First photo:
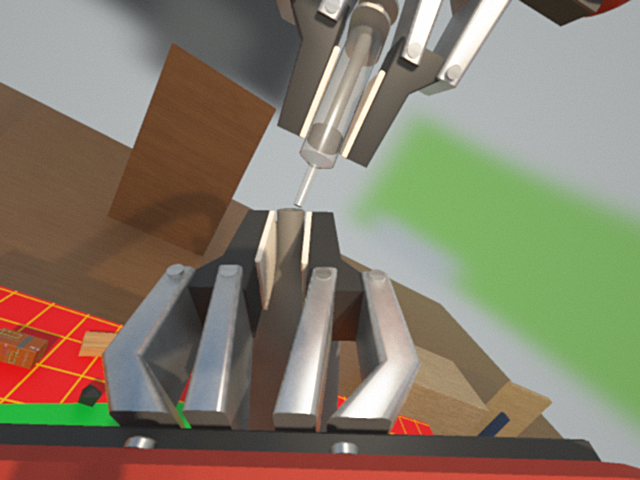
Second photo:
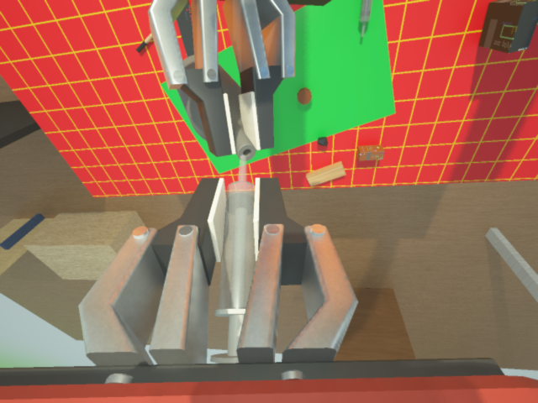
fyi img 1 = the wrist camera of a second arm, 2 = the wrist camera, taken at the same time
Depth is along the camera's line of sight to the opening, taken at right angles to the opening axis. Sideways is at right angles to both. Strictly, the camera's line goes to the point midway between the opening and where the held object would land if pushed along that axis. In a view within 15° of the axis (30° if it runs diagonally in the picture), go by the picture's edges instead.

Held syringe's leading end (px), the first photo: (297, 205)
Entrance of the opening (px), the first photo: (290, 209)
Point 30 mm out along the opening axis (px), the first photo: (290, 129)
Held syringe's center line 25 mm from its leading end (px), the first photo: (320, 150)
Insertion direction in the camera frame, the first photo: [-0.02, 0.97, 0.24]
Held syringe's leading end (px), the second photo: (243, 157)
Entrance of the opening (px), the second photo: (247, 153)
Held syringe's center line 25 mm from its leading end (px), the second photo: (241, 196)
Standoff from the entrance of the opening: 1.5 mm
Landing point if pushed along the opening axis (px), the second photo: (242, 155)
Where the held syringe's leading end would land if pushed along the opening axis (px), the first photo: (297, 209)
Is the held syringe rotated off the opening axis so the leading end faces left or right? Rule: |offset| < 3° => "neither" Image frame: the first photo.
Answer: Left
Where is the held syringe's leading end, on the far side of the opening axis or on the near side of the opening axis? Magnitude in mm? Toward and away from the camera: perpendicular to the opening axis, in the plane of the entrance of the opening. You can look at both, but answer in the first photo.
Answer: Far side, 1.0 mm
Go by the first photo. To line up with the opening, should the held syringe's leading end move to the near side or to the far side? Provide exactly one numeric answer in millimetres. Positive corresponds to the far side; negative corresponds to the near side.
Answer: -1.0
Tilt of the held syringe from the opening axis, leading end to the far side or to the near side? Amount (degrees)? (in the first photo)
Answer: Near side, 18.2°
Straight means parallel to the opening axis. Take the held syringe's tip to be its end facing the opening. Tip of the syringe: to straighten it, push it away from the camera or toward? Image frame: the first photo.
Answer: Away
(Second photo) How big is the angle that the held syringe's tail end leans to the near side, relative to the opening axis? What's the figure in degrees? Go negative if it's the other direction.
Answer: -8.5
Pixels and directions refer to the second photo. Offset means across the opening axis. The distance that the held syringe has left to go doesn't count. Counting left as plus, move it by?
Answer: -2.9 mm
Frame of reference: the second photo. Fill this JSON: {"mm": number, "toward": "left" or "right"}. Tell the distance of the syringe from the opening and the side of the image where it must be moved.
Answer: {"mm": 2.9, "toward": "right"}
